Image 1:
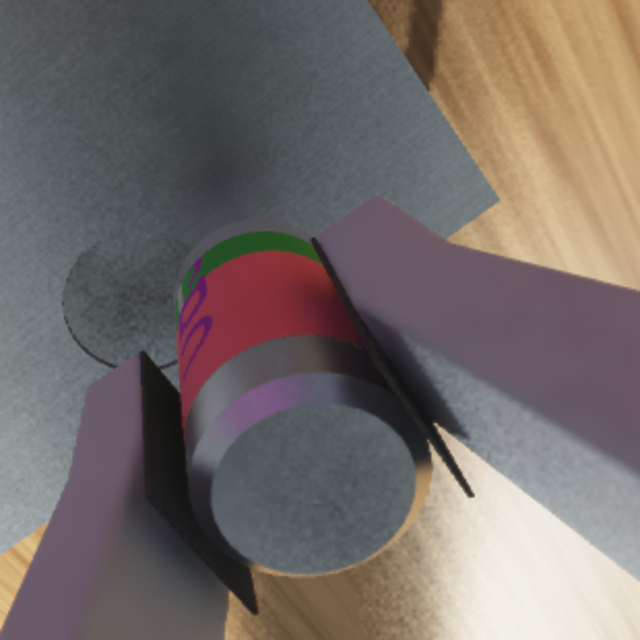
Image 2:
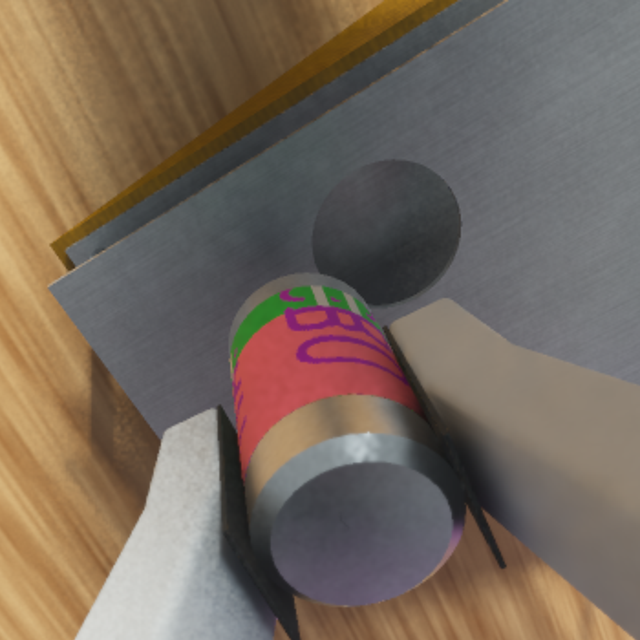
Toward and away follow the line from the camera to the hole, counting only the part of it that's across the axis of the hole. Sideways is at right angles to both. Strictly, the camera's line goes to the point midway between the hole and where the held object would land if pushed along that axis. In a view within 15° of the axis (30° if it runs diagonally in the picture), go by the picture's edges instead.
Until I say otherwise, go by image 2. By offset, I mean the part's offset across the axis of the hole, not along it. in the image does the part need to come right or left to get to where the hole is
right
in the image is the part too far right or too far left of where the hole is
too far left
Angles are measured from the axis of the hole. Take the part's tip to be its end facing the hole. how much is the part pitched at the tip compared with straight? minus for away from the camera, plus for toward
+1.6°
